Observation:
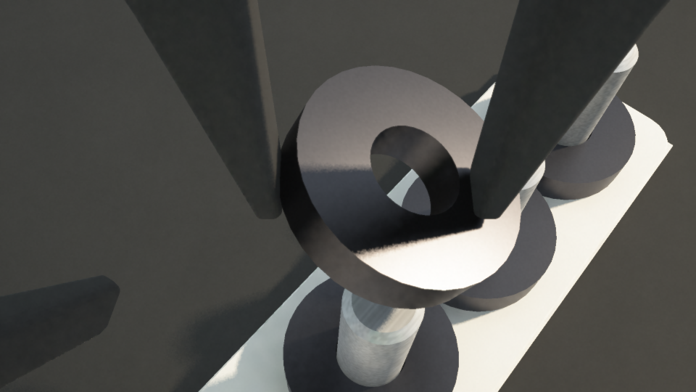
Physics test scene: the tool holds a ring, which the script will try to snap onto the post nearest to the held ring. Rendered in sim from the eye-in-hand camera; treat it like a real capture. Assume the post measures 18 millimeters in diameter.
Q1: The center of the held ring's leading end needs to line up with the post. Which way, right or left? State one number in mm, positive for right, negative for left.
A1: 3.6
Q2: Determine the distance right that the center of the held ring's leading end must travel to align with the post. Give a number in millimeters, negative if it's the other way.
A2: 3.6
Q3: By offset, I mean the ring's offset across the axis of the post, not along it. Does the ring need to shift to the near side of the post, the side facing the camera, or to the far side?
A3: near
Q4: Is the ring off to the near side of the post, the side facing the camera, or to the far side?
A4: far
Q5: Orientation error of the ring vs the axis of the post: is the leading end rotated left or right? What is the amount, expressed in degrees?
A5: Left, 21°
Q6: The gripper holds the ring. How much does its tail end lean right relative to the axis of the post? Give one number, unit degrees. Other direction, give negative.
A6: 21
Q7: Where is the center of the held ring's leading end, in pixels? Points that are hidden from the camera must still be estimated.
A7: [389, 195]
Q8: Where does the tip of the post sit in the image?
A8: [384, 300]
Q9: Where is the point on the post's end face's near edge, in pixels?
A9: [377, 331]
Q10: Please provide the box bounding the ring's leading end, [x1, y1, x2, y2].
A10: [277, 97, 488, 309]
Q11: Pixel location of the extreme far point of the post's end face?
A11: [390, 271]
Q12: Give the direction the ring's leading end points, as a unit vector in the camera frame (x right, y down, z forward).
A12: [-0.41, 0.45, 0.79]
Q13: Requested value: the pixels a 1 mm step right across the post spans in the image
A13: 4.7
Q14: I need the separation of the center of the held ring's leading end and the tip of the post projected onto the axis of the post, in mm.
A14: 20.6 mm
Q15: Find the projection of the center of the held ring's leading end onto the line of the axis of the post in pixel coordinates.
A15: [394, 260]
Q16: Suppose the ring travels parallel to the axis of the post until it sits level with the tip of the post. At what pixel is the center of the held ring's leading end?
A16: [380, 241]
